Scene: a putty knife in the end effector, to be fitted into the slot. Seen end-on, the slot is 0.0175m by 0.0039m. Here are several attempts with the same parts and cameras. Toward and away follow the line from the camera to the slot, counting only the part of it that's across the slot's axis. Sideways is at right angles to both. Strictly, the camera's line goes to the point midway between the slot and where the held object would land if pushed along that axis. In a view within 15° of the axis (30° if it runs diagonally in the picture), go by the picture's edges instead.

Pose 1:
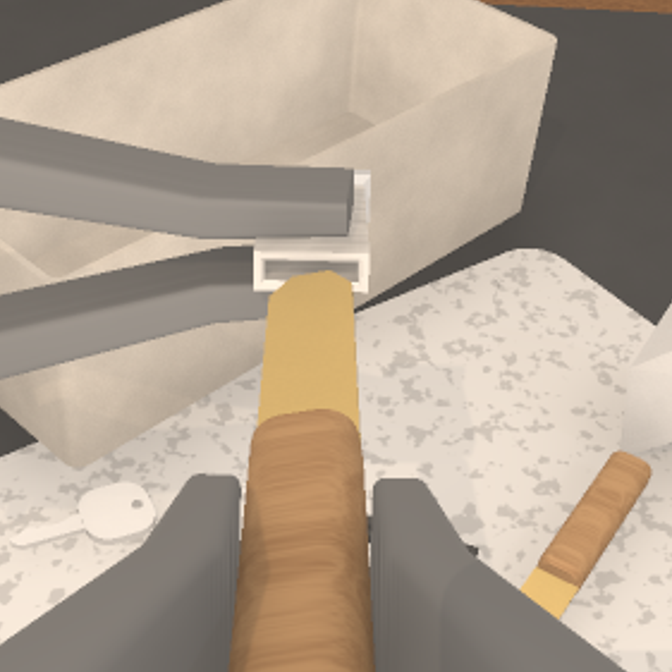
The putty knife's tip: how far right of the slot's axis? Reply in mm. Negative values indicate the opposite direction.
0
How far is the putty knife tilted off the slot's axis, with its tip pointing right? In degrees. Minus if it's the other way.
0
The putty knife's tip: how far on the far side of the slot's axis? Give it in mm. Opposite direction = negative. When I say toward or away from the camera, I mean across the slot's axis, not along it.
0
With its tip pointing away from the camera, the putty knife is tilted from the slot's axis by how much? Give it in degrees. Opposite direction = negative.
0
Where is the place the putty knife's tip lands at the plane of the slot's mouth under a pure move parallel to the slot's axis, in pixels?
(311, 272)

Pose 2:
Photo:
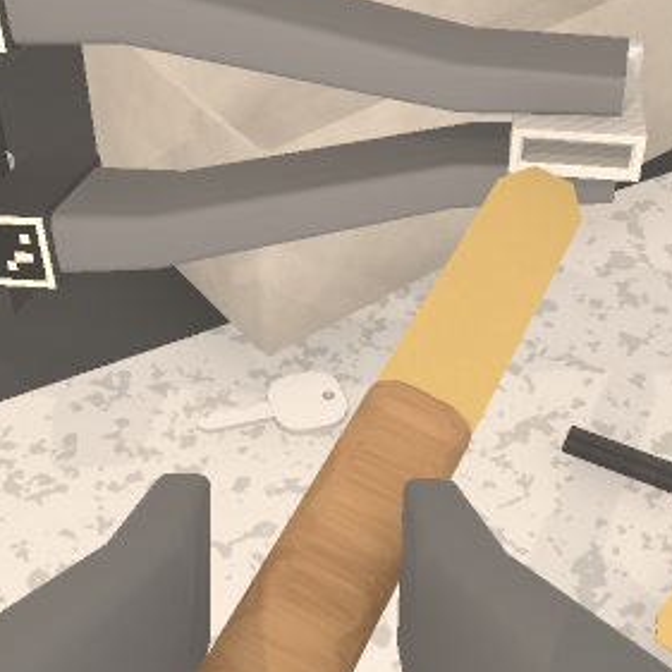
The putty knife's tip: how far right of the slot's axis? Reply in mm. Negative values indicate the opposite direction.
-4
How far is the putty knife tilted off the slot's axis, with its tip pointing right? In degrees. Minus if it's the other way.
17
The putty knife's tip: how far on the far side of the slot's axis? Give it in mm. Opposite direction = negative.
3
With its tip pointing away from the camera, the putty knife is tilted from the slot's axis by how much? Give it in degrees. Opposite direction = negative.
-7
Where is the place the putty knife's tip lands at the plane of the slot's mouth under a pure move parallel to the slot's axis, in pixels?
(553, 172)

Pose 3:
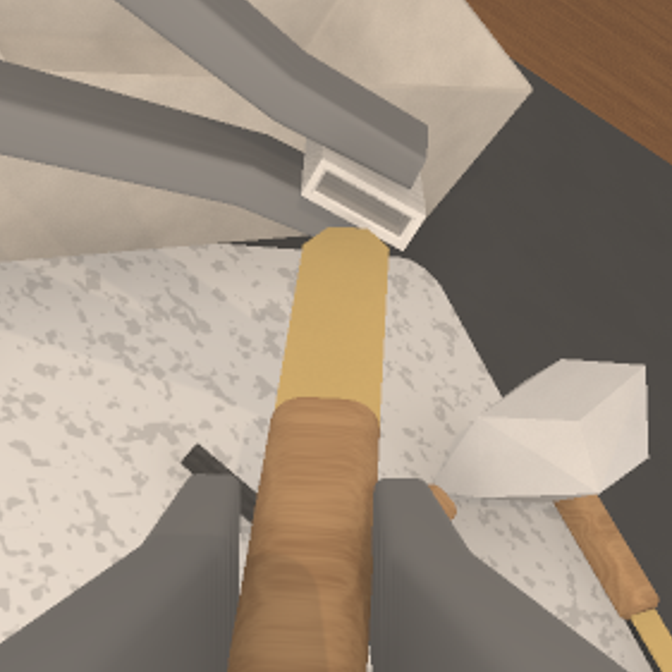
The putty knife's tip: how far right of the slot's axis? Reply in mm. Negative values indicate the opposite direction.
-3
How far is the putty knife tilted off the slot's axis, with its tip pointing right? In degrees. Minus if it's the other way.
3
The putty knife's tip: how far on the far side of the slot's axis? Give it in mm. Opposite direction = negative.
4
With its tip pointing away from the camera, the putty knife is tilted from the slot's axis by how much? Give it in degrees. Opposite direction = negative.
-4
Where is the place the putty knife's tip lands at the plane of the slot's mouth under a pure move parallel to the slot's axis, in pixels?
(348, 228)

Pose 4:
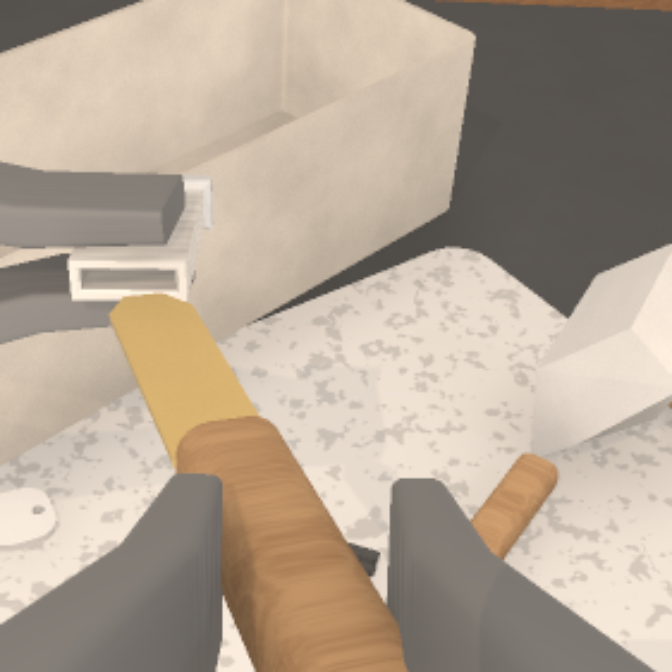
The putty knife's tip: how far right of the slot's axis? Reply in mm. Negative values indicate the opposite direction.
3
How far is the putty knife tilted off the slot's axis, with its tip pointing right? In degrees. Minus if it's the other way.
-16
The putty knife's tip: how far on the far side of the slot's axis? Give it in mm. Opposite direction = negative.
1
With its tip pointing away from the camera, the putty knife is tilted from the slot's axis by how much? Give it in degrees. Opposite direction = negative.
8
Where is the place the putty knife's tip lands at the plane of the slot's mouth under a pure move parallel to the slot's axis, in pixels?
(143, 293)

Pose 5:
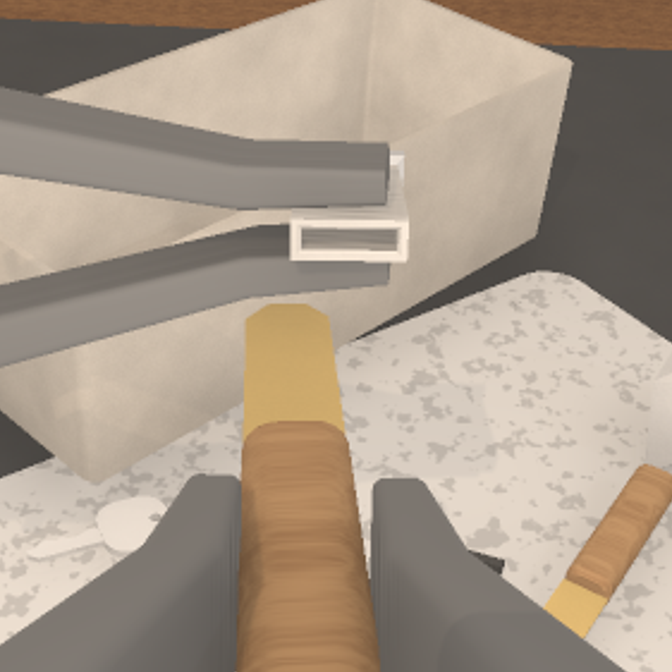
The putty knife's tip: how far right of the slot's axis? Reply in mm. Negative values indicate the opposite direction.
-11
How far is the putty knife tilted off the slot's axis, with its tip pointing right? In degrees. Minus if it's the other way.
-3
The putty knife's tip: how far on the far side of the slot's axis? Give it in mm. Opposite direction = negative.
12
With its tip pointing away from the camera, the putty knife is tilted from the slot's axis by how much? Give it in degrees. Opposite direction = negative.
1
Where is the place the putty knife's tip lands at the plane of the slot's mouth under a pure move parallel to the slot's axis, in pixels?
(286, 304)
